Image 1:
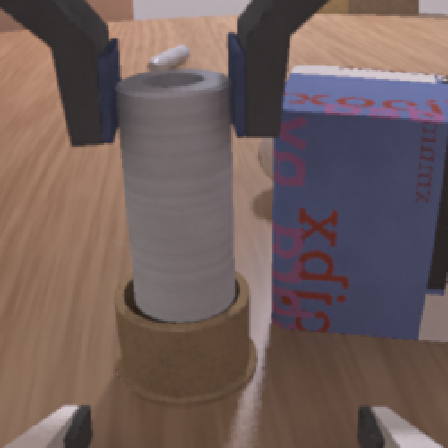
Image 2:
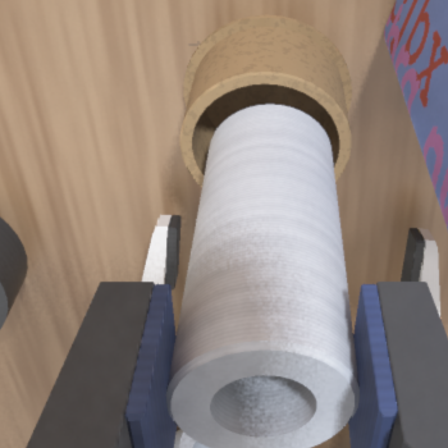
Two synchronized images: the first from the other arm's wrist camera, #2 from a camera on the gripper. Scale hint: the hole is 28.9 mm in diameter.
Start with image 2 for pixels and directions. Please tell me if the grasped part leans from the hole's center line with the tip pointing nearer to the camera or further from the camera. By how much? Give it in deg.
0°
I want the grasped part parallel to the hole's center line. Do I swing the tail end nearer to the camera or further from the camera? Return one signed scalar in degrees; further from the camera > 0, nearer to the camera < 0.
0
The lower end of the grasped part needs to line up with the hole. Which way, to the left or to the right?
left
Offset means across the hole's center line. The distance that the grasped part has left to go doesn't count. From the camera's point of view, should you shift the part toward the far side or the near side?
The near side
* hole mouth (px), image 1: (181, 290)
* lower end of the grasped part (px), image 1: (185, 294)
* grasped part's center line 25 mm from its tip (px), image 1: (179, 199)
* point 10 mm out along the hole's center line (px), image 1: (179, 254)
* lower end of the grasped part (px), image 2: (270, 156)
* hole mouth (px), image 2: (266, 147)
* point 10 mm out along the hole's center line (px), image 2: (265, 180)
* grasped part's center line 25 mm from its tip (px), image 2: (268, 248)
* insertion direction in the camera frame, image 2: [-0.05, -0.54, 0.84]
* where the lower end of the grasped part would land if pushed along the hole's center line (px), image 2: (270, 155)
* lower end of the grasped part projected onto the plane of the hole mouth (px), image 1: (185, 294)
